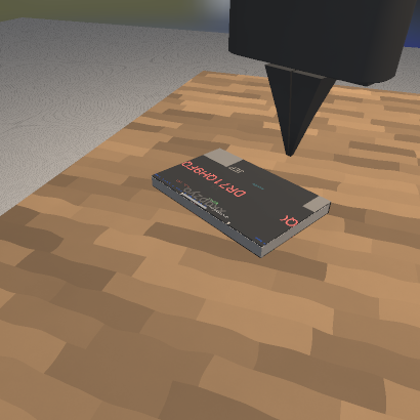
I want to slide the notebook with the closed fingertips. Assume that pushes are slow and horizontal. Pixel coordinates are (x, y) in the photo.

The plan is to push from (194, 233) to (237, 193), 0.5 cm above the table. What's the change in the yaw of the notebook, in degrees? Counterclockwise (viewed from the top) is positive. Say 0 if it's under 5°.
0
